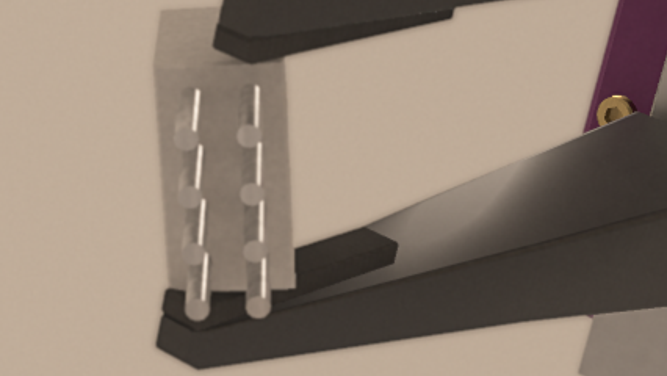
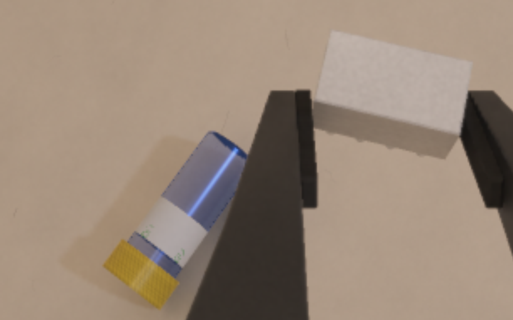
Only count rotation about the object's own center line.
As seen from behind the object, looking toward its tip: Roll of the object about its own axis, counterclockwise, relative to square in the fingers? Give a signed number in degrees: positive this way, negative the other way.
-14
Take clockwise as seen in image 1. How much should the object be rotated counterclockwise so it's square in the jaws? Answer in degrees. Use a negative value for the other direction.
-14
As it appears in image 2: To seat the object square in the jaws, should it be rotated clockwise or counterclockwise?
counterclockwise
